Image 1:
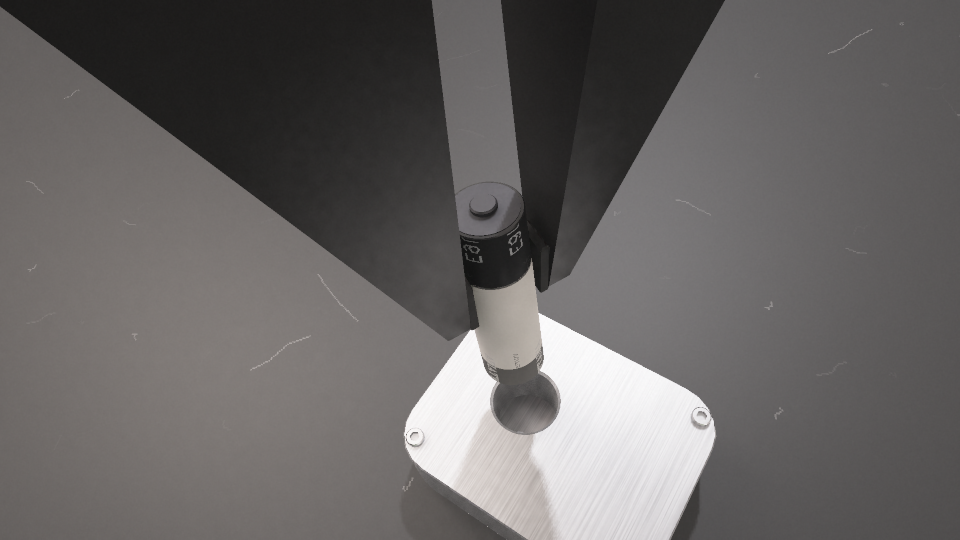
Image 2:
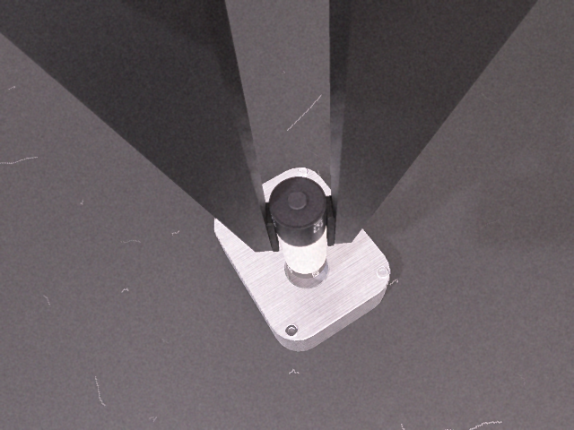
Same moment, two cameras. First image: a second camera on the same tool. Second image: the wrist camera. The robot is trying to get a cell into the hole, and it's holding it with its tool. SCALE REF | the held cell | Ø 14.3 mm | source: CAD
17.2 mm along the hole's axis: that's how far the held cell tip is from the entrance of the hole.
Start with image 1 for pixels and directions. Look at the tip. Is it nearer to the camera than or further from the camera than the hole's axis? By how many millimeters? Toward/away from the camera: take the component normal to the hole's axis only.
3.7 mm further
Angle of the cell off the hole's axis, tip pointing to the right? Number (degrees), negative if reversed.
2.3
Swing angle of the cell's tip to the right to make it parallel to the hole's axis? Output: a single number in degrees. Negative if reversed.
-2.3
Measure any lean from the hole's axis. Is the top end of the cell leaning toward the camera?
No
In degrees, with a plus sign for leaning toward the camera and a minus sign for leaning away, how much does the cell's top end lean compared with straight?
-6.6°
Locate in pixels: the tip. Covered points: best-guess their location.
[513, 358]
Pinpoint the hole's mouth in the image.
[525, 400]
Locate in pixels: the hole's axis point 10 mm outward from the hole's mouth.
[523, 384]
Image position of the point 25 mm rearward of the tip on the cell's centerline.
[501, 294]
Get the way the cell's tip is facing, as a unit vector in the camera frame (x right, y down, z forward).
[0.14, 0.63, 0.76]
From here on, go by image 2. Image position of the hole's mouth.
[307, 267]
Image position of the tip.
[306, 259]
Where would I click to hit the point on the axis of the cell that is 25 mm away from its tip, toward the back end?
[302, 235]
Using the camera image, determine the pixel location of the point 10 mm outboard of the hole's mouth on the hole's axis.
[305, 256]
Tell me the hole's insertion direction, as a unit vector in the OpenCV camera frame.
[0.08, 0.48, 0.88]
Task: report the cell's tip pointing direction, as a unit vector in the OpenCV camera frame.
[0.08, 0.37, 0.93]
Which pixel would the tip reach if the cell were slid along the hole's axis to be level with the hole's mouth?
[308, 276]
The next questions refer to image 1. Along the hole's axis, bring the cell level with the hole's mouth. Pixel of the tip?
[516, 387]
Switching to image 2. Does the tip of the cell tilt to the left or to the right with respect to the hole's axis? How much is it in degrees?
0.7° right
